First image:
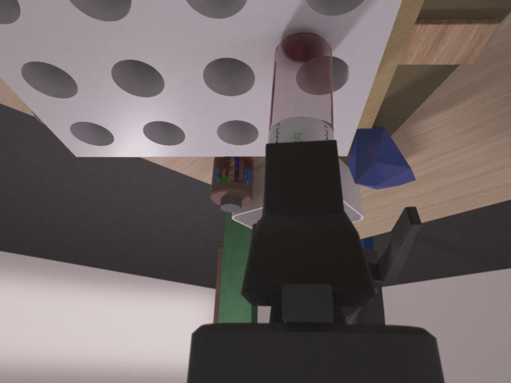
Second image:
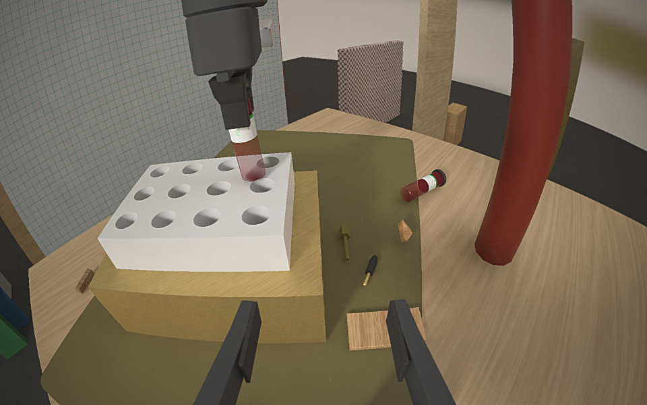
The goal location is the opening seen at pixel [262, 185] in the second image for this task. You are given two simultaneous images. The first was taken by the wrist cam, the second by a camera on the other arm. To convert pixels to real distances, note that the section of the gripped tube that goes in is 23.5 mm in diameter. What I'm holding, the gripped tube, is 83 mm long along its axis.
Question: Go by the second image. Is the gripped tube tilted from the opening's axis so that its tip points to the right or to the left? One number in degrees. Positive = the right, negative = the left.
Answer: +3
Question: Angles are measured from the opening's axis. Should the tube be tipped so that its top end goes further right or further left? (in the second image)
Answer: right
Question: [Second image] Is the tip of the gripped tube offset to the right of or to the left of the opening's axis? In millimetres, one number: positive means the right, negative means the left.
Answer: -6
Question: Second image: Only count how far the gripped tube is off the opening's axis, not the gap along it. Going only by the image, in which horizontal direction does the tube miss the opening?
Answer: Leftward
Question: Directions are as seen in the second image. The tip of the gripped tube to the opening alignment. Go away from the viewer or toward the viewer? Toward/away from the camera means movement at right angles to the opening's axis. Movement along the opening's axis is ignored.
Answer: Toward
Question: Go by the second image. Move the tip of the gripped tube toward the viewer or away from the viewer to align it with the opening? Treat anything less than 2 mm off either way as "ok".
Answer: Toward
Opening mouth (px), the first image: (322, 76)
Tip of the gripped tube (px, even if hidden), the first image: (303, 54)
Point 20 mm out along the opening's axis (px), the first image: (325, 111)
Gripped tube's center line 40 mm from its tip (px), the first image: (300, 134)
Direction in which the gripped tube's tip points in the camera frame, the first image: [0.08, -0.90, 0.43]
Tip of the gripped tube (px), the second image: (254, 175)
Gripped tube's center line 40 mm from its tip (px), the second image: (244, 137)
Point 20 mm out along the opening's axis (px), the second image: (259, 166)
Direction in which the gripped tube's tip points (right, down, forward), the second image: [0.10, 0.80, 0.60]
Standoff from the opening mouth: 2 mm
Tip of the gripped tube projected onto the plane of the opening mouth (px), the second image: (254, 177)
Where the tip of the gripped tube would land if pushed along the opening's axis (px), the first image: (302, 50)
